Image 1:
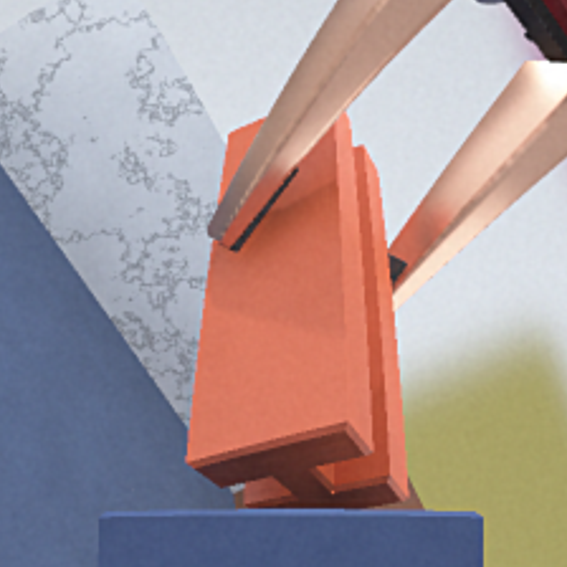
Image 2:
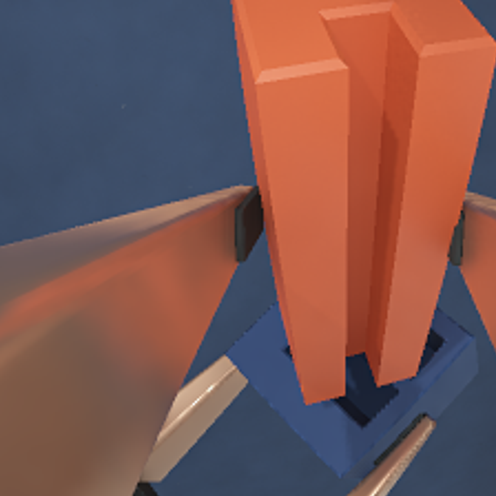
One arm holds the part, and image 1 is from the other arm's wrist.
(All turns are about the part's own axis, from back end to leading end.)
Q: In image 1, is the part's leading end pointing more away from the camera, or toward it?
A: Toward

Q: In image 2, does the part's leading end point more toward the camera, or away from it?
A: Away

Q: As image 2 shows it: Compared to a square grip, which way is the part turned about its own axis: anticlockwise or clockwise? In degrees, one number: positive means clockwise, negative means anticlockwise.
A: -16.8
